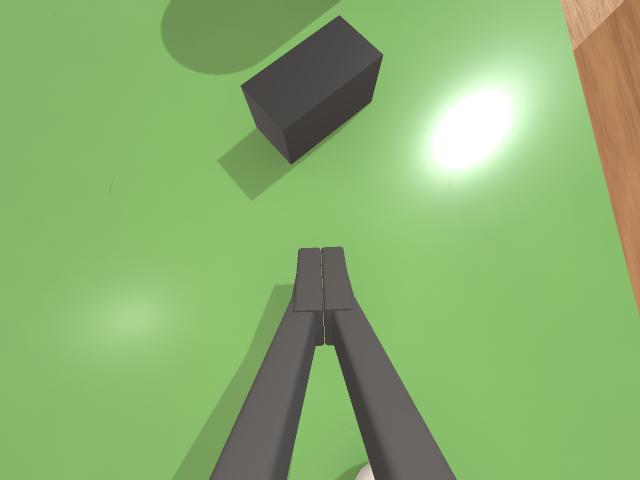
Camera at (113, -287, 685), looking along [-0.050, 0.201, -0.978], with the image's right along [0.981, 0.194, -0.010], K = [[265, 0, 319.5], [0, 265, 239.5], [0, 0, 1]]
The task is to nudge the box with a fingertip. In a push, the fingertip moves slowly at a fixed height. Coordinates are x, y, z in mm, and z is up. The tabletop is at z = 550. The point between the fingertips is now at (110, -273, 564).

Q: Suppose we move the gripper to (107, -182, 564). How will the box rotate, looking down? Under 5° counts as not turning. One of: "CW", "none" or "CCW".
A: CCW

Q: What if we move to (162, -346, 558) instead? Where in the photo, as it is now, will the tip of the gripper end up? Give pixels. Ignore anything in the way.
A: (410, 460)
